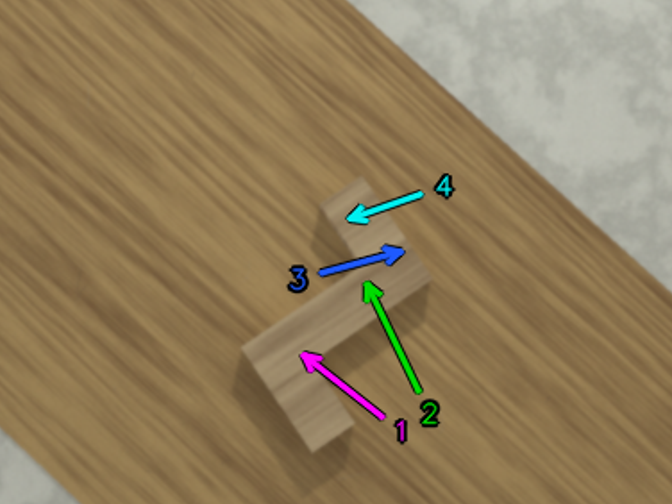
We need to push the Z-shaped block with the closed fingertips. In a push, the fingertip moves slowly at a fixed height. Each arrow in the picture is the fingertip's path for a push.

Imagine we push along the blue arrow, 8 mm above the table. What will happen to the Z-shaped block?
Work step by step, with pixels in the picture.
The push goes from [321, 272] to [400, 251].
In the picture, it goes mostly right.
The center of mass is at [336, 313].
The push's line passes above the center of mass.
Pushing right, above the center of mass, turns it clockwise.
Answer: It slides, and turns clockwise by about 20° (seen from above).
